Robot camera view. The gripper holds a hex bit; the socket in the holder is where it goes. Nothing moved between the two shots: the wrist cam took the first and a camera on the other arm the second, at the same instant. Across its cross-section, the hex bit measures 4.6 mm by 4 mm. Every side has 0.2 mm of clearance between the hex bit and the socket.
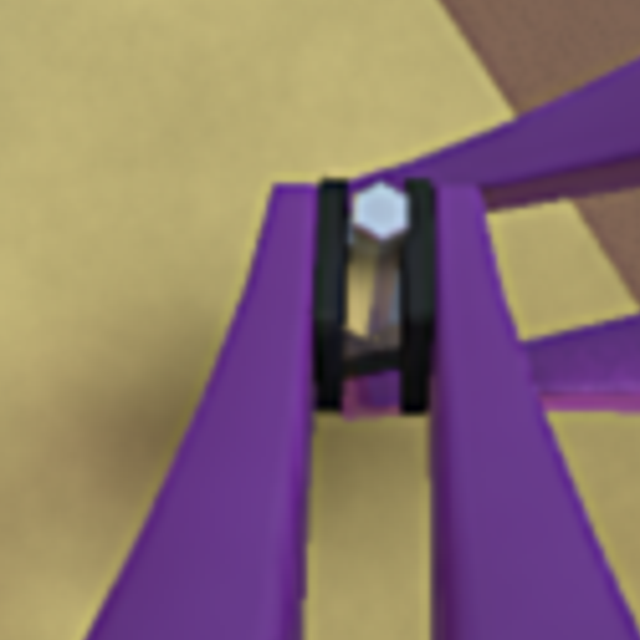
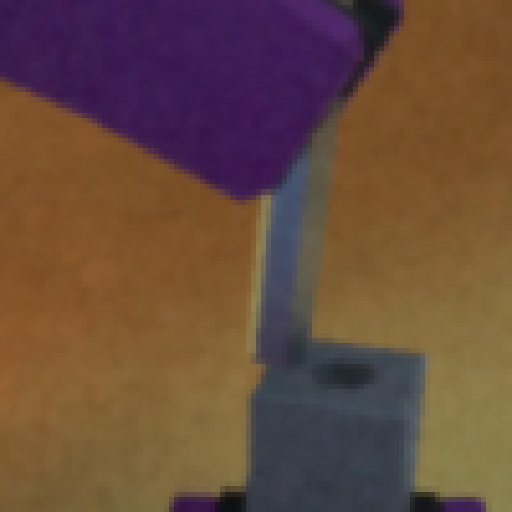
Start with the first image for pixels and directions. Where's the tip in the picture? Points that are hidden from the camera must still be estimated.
(365, 315)
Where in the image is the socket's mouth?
(353, 269)
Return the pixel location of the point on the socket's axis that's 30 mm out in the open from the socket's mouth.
(349, 189)
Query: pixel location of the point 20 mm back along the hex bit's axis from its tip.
(373, 255)
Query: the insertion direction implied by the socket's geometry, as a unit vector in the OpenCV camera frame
[0.01, 0.26, 0.97]
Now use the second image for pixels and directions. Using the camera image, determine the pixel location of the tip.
(276, 356)
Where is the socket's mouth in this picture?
(342, 371)
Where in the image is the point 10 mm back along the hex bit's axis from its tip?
(290, 232)
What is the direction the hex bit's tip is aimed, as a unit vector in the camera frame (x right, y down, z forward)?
[-0.11, 0.81, 0.58]
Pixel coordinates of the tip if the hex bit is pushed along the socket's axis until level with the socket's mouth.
(276, 368)
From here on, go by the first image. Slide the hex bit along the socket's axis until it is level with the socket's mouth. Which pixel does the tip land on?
(365, 316)
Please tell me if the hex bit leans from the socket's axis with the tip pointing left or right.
left
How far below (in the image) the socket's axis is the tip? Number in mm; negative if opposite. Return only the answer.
5
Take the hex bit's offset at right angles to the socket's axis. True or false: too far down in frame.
True
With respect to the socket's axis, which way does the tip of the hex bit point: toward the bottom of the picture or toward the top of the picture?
down
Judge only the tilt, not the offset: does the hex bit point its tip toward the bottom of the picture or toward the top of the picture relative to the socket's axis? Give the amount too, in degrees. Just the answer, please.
down, 4°
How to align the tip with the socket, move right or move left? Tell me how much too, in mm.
left, 1 mm
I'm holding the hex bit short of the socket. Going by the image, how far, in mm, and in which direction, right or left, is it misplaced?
1 mm, right
